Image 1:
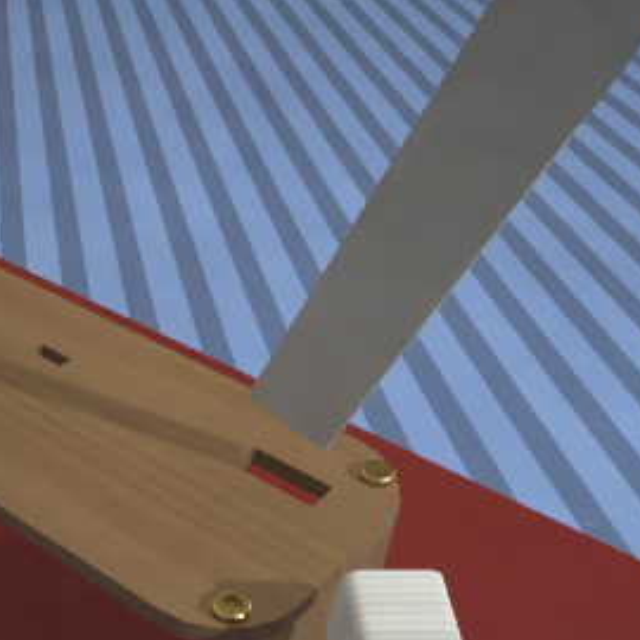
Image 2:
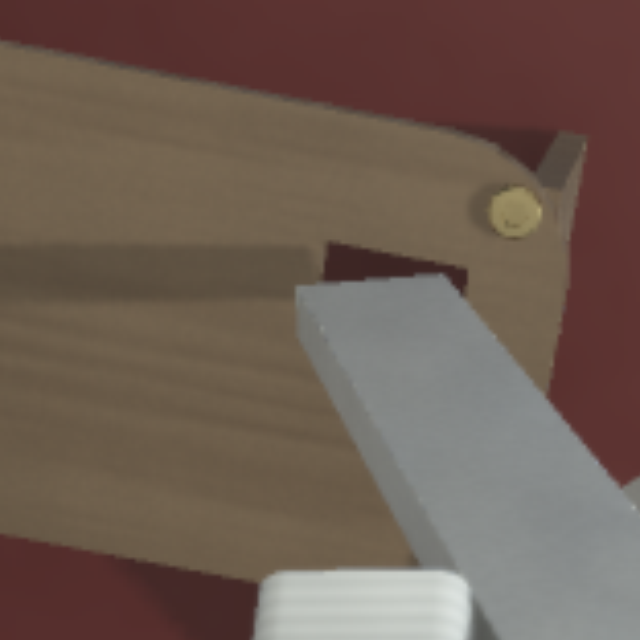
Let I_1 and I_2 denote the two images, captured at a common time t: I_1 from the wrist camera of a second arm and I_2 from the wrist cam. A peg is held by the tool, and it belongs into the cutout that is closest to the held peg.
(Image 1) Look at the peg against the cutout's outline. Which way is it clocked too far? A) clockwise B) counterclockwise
B
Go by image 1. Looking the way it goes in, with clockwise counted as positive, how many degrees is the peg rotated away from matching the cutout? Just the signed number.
-11
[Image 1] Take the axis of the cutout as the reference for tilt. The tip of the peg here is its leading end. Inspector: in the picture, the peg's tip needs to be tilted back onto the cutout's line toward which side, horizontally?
Right
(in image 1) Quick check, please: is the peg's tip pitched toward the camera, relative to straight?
No
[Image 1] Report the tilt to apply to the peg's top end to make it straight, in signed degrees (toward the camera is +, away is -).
-11°
